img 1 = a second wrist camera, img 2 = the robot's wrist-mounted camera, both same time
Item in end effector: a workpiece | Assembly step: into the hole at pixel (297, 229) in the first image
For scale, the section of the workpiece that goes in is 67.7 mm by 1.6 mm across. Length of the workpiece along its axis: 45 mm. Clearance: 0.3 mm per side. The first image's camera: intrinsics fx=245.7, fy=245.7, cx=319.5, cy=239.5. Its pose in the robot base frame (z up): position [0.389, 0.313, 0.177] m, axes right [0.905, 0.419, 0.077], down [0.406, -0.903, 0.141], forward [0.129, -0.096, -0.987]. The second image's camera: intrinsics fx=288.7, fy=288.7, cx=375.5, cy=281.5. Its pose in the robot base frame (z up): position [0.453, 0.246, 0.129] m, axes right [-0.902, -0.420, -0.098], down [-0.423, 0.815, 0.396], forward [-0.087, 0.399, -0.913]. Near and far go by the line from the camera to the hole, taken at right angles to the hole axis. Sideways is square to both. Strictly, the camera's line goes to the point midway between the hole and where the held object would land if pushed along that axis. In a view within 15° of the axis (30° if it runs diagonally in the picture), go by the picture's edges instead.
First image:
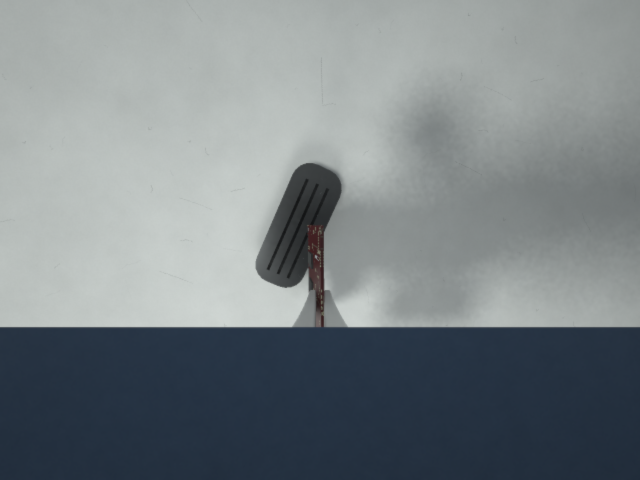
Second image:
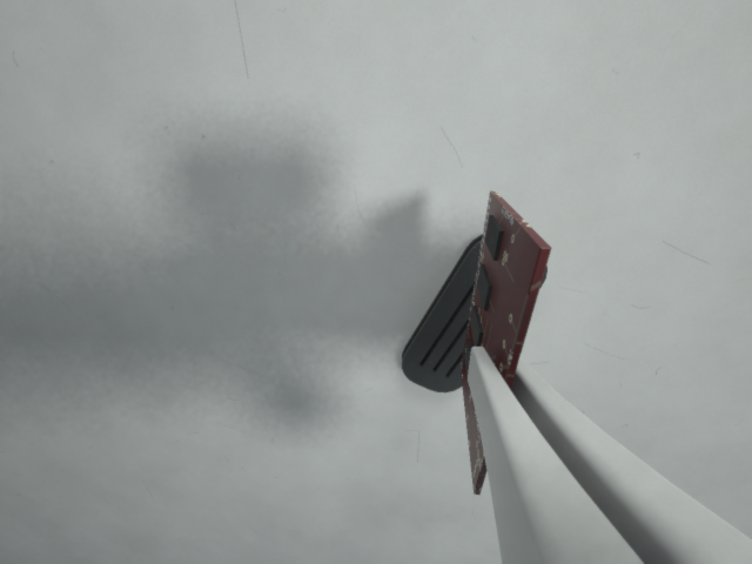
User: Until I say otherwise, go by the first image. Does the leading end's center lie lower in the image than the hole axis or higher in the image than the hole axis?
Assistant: lower

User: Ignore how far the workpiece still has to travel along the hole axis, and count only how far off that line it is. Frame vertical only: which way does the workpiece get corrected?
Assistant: Toward the top

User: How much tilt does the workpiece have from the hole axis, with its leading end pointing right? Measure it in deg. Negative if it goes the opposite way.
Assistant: -5

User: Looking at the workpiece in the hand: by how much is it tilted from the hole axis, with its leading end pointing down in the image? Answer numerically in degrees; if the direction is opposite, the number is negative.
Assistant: 4

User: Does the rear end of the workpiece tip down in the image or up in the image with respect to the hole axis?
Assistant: up

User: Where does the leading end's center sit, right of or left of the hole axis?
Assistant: right

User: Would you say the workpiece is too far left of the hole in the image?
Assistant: No

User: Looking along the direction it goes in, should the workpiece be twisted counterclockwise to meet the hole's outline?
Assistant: No.
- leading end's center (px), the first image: (309,282)
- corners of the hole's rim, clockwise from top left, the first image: (315,184), (318,185), (279,273), (276,272)
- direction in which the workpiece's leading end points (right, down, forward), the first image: [-0.16, -0.06, 0.99]
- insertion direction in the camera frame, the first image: [-0.08, -0.14, 0.99]
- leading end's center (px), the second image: (475,293)
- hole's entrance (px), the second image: (468,321)
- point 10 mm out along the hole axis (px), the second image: (473,333)
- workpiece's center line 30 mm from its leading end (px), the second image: (489,353)
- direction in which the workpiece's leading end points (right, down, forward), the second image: [0.18, -0.46, 0.87]
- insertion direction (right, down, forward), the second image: [0.10, -0.40, 0.91]
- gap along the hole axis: 29.7 mm
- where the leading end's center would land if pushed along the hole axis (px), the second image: (460,264)
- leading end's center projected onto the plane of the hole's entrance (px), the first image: (308,269)

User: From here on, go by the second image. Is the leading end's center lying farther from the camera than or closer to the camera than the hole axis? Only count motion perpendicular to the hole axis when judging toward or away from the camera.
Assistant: closer

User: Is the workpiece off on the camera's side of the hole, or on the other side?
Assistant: the camera's side

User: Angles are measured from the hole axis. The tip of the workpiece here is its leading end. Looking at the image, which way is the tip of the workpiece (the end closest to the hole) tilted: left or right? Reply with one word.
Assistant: right

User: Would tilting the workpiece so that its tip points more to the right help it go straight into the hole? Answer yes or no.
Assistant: no

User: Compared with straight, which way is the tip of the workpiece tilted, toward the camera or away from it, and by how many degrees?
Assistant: Toward the camera, 2°
